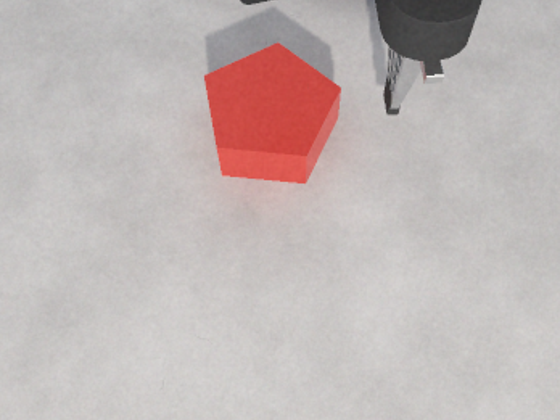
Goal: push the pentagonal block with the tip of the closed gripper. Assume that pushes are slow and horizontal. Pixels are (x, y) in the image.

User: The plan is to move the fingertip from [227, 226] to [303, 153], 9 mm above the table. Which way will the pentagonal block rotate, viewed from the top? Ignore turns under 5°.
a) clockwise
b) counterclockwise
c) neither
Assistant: b
